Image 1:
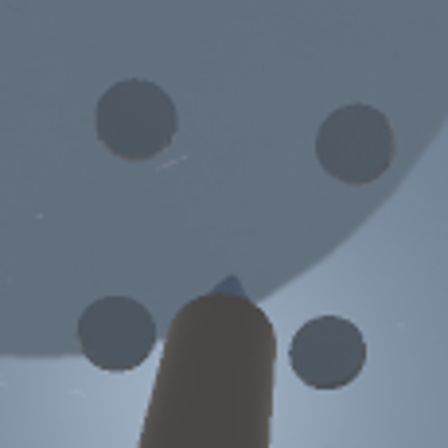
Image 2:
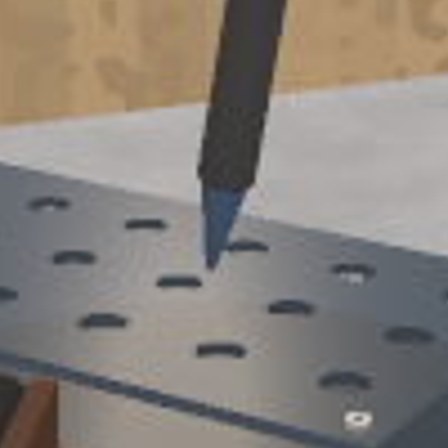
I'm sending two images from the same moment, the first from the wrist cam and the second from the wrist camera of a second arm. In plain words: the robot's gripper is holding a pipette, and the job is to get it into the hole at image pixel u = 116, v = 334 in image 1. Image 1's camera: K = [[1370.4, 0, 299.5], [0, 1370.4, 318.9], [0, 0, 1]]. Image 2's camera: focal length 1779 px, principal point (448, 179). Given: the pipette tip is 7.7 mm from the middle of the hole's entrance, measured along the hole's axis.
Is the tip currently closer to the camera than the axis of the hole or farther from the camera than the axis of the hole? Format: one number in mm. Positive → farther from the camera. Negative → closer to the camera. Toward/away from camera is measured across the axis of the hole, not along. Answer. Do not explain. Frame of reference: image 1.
-7.4
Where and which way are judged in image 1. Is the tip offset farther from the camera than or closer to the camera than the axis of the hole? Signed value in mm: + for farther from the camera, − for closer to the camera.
-7.4
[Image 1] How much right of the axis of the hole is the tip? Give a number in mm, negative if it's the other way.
12.0
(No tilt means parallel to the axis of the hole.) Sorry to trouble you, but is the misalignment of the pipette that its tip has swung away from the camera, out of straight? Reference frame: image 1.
No
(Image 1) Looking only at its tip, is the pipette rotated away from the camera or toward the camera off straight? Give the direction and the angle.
Toward the camera, 6°
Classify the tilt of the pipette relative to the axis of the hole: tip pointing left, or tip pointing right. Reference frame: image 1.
Right
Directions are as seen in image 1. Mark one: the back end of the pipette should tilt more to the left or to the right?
right
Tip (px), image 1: (231, 282)
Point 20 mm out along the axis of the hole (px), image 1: (109, 395)
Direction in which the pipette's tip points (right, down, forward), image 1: [0.01, -0.38, 0.93]
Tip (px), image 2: (210, 269)
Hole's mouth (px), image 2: (291, 308)
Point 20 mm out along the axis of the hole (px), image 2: (294, 198)
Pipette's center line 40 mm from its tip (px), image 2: (249, 40)
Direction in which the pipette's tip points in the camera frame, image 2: [-0.19, 0.96, 0.22]
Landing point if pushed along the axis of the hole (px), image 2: (209, 311)
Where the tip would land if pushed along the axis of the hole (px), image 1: (228, 263)
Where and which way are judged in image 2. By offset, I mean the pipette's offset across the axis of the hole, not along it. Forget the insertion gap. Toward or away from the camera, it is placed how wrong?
Too much toward the camera
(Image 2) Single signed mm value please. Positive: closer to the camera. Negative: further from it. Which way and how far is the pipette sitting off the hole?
2.0
